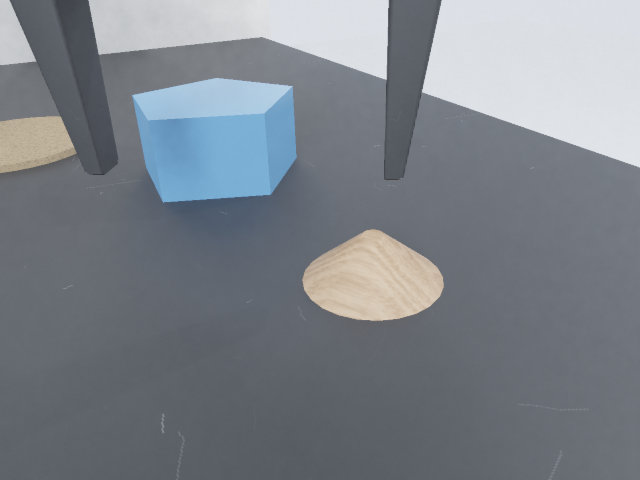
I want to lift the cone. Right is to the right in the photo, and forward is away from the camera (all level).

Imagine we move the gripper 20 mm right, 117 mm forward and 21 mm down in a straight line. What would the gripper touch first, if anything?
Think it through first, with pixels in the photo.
Path of the gripper's tip: (243, 171) to (311, 124)
Height above the table: 38 mm to 18 mm
After 50 mm, a finger hits the pentagonal block at (160, 119).
Answer: The pentagonal block
